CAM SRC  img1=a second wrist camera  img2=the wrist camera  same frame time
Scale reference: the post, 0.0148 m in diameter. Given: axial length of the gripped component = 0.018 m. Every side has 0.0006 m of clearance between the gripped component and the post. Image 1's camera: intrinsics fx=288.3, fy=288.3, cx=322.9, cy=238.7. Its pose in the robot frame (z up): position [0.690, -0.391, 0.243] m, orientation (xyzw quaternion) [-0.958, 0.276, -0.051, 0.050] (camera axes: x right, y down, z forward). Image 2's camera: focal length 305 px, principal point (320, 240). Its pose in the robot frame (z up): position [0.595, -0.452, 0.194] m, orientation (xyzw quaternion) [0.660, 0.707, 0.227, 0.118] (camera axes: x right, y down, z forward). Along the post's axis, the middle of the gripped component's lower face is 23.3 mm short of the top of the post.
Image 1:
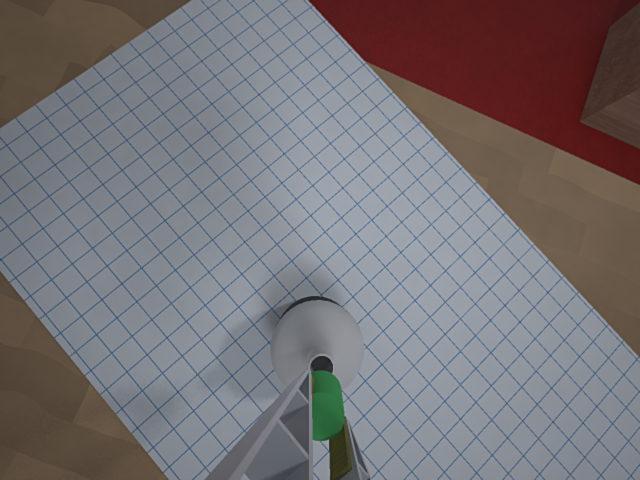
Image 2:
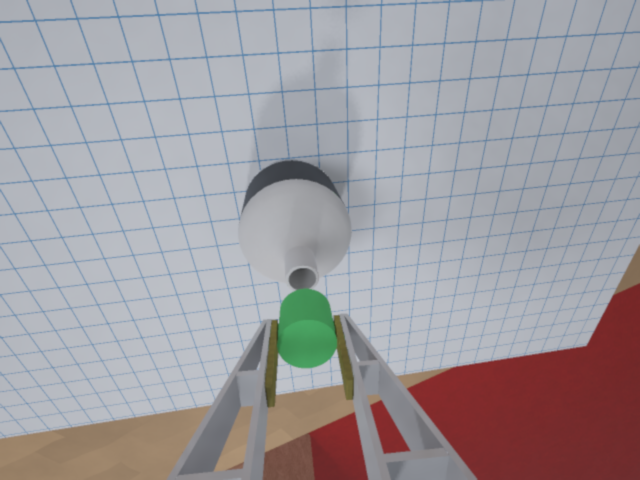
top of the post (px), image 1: (321, 367)
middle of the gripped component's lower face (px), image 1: (320, 390)
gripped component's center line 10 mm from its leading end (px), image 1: (320, 403)
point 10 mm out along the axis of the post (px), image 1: (323, 374)
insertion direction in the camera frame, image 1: [-0.07, 0.12, 0.99]
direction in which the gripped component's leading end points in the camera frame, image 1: [0.00, 0.00, 1.00]
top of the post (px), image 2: (302, 279)
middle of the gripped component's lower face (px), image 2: (305, 310)
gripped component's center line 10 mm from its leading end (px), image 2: (306, 327)
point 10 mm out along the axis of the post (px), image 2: (304, 293)
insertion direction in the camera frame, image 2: [-0.13, -0.48, 0.87]
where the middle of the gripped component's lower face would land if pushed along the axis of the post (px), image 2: (300, 273)
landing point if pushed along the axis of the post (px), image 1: (318, 373)

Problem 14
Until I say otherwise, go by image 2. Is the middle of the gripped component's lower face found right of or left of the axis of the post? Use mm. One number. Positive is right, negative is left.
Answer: -0.6

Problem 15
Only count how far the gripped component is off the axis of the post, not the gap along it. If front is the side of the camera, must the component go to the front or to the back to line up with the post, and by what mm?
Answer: To the back, 3.2 mm.

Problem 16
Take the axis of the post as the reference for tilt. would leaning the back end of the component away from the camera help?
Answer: yes

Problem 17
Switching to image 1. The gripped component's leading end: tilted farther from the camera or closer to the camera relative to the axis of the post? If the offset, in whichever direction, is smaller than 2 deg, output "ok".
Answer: closer

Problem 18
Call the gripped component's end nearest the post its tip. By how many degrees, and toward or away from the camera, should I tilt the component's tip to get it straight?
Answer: 6 degrees, away from the camera.
